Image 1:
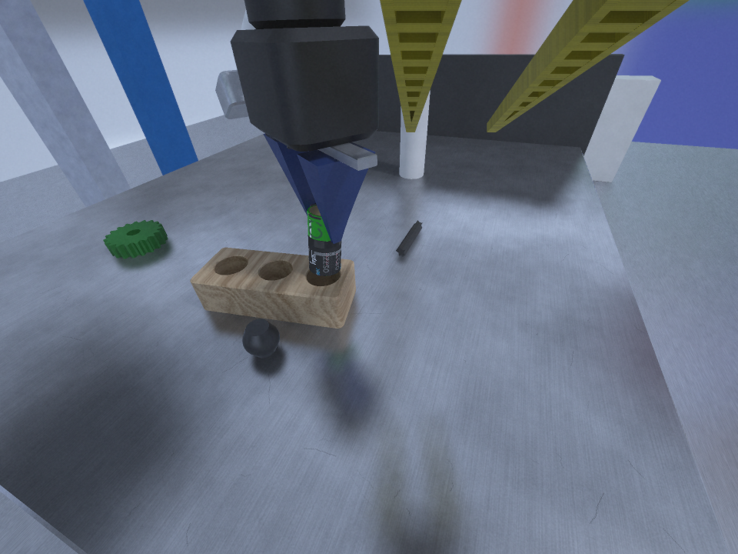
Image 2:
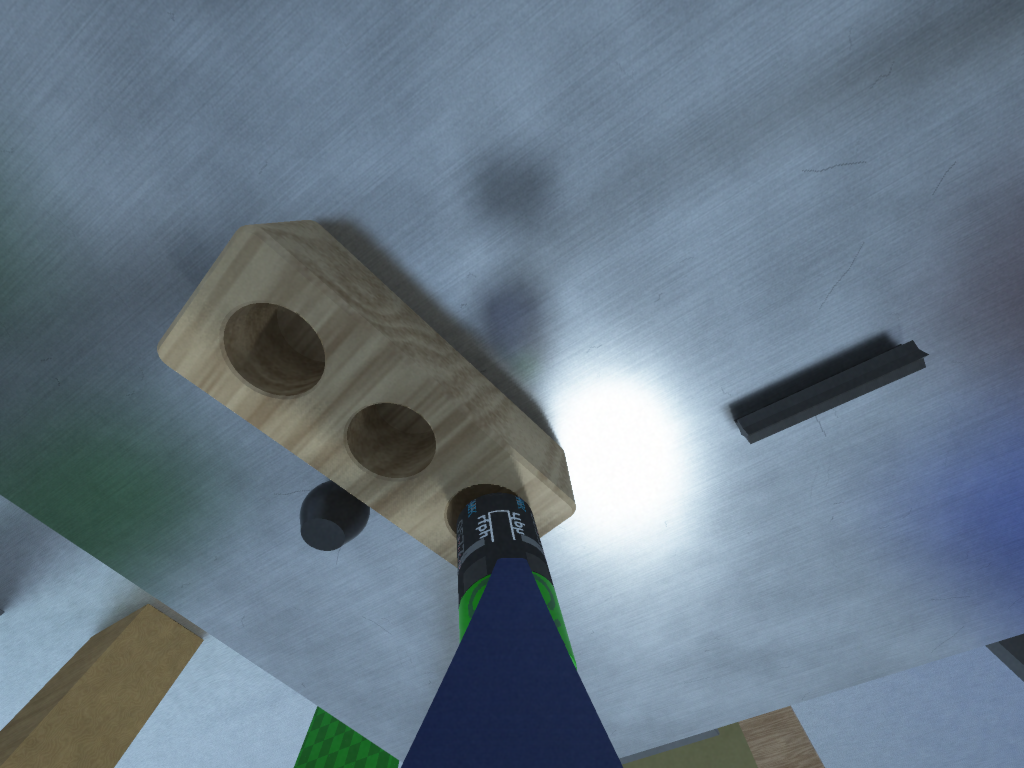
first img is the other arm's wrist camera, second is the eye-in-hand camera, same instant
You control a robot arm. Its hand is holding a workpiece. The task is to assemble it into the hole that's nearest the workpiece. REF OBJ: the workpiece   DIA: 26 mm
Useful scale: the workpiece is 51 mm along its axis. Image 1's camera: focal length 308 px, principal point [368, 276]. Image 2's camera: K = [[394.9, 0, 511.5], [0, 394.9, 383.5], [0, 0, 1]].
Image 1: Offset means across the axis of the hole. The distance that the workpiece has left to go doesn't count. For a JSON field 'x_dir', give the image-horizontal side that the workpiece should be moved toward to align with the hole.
left
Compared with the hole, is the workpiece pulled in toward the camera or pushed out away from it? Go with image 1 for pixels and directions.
Pushed out
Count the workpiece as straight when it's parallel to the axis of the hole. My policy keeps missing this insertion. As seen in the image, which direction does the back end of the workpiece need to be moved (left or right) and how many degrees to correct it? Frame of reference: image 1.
Left, 7.0 degrees
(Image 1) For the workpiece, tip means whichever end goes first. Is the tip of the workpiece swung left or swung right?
It's swung left.
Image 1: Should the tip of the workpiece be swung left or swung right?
It should be swung right.
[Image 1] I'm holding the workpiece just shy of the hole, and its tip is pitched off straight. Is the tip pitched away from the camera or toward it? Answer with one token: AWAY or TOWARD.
TOWARD
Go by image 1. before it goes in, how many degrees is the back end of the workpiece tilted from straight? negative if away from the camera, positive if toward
-5.4°
